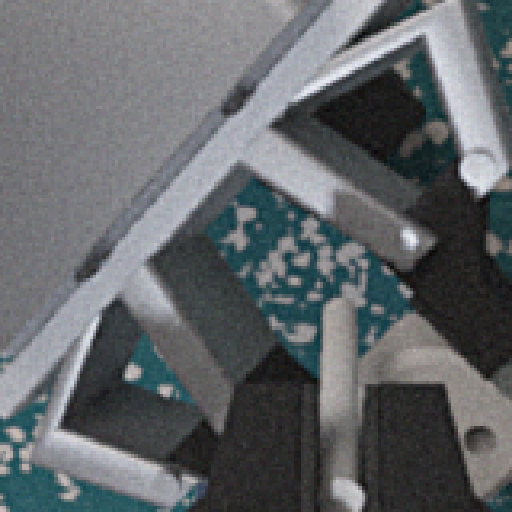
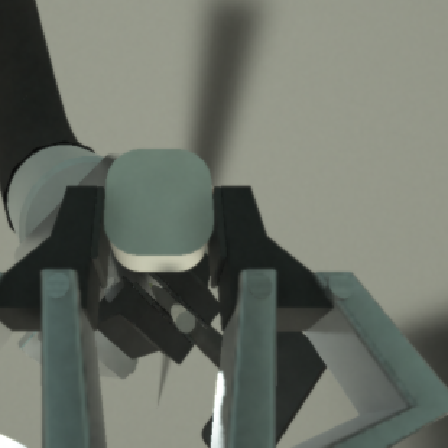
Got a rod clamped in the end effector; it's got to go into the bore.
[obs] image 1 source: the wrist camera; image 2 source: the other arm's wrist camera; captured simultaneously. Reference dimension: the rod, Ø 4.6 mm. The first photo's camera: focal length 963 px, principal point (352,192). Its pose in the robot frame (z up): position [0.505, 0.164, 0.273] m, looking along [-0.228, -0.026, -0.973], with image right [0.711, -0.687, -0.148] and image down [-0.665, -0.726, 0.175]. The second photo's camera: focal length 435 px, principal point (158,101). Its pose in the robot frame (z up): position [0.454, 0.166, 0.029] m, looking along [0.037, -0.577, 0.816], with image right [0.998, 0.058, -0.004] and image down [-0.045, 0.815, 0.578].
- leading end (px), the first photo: (340,312)
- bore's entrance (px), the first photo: (480,440)
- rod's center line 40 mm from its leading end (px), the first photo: (339,489)
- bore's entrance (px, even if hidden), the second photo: (179,205)
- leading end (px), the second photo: (185,322)
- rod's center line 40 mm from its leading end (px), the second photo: (177,311)
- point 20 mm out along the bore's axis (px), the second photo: (176,227)
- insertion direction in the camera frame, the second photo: [0.00, -0.54, -0.84]
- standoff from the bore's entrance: 3 mm
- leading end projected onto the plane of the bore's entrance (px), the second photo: (186,320)
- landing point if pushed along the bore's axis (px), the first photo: (342,306)

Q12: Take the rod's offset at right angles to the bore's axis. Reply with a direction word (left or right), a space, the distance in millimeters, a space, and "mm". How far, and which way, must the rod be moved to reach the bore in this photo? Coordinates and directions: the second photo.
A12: left 1 mm

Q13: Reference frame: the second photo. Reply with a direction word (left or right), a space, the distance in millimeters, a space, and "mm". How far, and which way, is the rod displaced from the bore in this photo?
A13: right 1 mm

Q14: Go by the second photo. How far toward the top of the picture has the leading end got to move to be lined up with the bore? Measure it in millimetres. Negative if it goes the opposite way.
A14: +28

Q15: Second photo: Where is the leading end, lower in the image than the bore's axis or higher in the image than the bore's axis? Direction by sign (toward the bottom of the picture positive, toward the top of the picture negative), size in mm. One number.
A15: +28

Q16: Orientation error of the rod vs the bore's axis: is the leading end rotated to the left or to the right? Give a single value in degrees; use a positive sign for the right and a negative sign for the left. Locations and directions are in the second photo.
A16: +1

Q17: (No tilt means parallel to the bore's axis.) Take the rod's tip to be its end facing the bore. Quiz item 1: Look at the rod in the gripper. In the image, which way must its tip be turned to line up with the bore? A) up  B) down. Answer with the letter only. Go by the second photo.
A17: A

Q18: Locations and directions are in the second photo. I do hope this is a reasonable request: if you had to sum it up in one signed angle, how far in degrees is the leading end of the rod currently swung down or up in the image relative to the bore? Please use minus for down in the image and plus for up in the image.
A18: -10°

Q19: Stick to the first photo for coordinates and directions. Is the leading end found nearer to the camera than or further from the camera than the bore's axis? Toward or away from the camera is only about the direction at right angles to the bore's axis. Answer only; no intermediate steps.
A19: nearer

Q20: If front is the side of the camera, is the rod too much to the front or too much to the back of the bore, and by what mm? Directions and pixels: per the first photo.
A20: Too much to the front, 17 mm.

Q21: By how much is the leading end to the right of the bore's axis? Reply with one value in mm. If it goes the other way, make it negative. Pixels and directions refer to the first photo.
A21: -22

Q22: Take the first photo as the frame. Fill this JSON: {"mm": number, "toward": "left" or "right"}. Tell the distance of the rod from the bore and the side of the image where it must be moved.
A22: {"mm": 22, "toward": "right"}
